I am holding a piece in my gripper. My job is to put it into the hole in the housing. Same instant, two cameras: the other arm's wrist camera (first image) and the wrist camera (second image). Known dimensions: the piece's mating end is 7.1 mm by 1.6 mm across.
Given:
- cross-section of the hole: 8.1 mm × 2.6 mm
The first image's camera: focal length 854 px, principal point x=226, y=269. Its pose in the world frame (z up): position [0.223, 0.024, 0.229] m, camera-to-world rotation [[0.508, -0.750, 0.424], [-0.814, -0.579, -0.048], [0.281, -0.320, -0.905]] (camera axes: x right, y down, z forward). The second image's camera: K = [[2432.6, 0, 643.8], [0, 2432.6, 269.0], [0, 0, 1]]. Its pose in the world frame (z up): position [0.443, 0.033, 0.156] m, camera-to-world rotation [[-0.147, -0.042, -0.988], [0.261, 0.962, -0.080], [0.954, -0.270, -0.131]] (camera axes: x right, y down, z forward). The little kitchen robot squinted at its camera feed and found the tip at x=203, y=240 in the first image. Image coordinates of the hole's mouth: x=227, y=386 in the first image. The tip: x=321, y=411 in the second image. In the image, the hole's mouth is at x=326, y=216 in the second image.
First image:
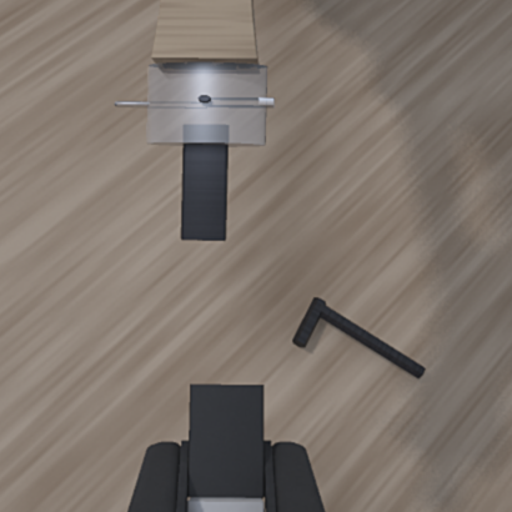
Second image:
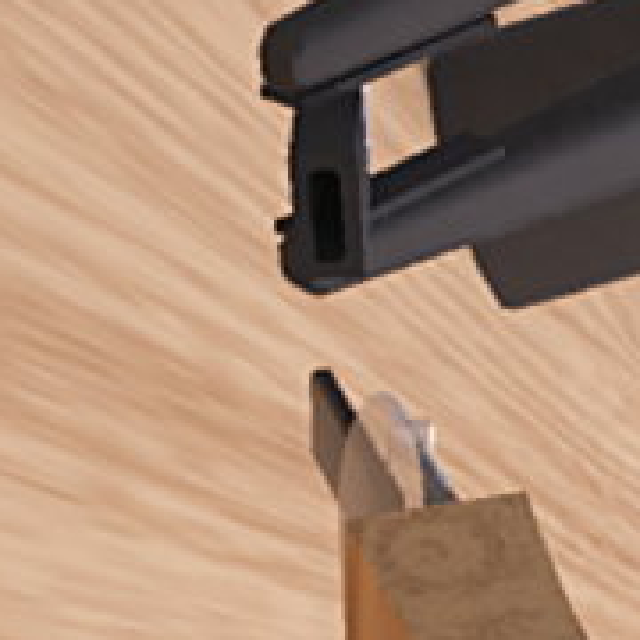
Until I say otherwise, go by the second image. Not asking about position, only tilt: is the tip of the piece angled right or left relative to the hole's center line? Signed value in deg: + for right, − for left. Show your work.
Tip at x=321, y=411
20 mm back along its center line: x=403, y=559
If it were straight, that would be at x=308, y=577
The difference has a component of 93.2 px right
At about 16.24 px/mm, that's 93.2 / 16.24 = 5.7 mm
Its rear end leans asin(5.7 / 20) = 17° that way, so its tip points left
Answer: -17
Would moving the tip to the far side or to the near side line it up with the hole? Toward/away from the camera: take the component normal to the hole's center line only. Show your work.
The second image: tip at x=321, y=411, hole at x=326, y=216
The first image: tip at x=203, y=240, hole at x=227, y=386
Let g be the gap along the axis, d the offset away from the second image's camera, and s the offset to the right in the second image
s ≈ 0.7 mm
In the second image it looks 13.4 mm out along the axis: 0.44 g + 0.9 d = 13.4
In the first image it looks 22.3 mm out along the axis: 0.99 g - 0.02 d + 0.14 s = 22.3
Solving: g = 22.5 mm, d = 3.9 mm
Answer: near side
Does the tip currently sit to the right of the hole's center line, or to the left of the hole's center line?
right
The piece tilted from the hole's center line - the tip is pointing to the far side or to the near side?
far side
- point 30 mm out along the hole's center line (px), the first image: x=229, y=195
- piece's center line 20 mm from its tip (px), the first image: x=206, y=110
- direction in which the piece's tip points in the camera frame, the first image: [-0.02, 1.00, 0.02]
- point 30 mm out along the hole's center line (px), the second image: x=309, y=419
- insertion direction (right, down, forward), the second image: [-0.08, -0.46, 0.88]
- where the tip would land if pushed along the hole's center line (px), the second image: x=332, y=262
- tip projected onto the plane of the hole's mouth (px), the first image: x=200, y=386
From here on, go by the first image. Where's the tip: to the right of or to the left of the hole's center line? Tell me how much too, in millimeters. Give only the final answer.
left, 3.9 mm
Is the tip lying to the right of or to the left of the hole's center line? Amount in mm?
left, 3.9 mm
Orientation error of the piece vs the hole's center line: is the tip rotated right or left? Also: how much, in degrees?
left, 1 deg
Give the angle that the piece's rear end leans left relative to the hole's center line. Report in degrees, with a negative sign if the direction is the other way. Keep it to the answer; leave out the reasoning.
-1
